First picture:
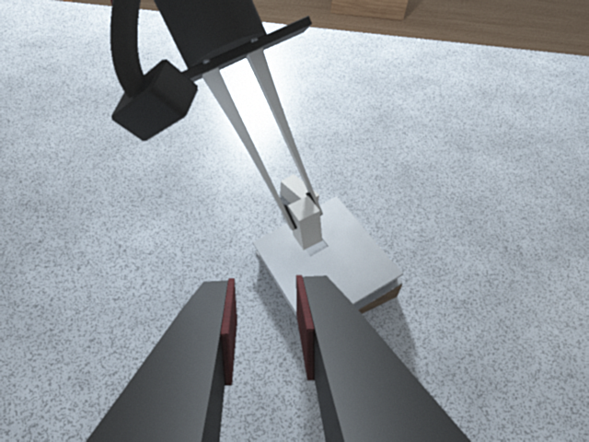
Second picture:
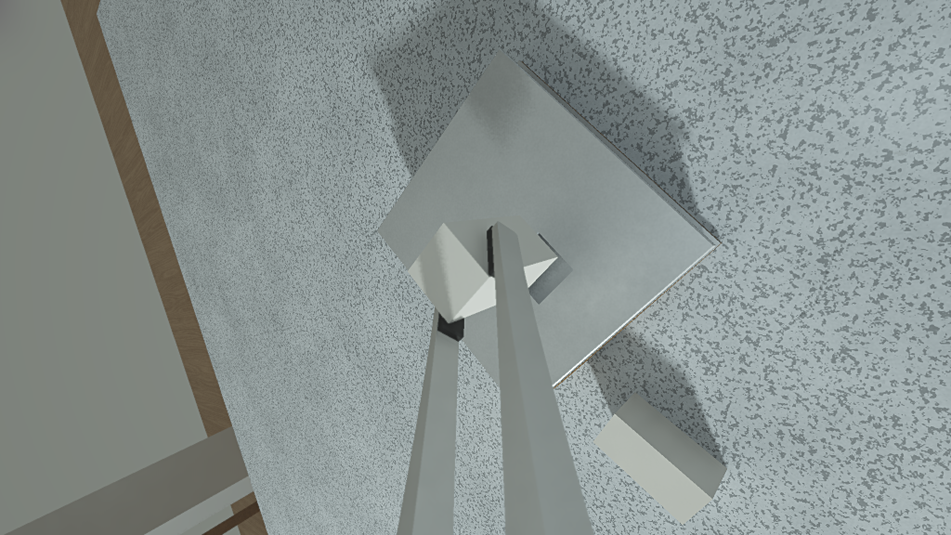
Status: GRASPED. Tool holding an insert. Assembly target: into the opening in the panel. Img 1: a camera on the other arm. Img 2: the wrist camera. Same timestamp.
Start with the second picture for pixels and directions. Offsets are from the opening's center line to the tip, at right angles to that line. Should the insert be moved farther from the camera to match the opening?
Yes
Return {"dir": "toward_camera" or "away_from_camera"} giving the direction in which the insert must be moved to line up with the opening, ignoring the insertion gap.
{"dir": "away_from_camera"}
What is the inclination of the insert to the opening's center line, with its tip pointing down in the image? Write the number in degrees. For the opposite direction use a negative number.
-2.6
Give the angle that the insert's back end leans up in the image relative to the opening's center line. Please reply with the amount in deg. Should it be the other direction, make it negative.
-2.6
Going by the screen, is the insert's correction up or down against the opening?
The correction is down on the screen.
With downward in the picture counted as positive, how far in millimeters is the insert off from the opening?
-5 mm
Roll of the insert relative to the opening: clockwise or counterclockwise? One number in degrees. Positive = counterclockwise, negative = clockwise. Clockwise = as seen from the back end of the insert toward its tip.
-1.0
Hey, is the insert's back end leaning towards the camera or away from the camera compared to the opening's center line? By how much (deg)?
1.9 degrees away
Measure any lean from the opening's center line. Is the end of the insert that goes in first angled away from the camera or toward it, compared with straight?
toward
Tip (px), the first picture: [307, 238]
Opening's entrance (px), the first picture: [314, 243]
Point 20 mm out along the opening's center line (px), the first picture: [311, 230]
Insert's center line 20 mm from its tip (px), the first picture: [305, 222]
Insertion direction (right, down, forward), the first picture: [0.15, 0.56, 0.81]
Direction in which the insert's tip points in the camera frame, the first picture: [0.11, 0.60, 0.79]
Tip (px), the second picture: [520, 255]
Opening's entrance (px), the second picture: [538, 268]
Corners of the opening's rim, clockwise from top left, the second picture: [538, 231], [573, 269], [538, 304], [506, 267]
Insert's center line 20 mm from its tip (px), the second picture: [483, 264]
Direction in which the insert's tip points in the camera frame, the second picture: [0.56, -0.14, 0.82]
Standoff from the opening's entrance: 16 mm
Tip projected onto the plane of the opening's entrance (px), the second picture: [543, 252]
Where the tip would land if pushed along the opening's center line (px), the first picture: [310, 249]
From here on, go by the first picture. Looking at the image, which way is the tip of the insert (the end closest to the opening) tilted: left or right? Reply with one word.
left
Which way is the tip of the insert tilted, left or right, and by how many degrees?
Left, 2.4 degrees
